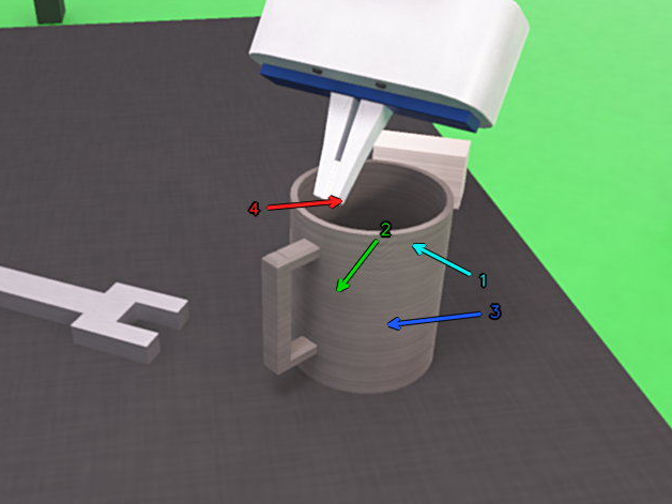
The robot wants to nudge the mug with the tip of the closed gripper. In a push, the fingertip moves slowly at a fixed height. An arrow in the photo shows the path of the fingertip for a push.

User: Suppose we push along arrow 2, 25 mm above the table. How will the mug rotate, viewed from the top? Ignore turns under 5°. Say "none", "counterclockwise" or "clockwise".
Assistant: counterclockwise
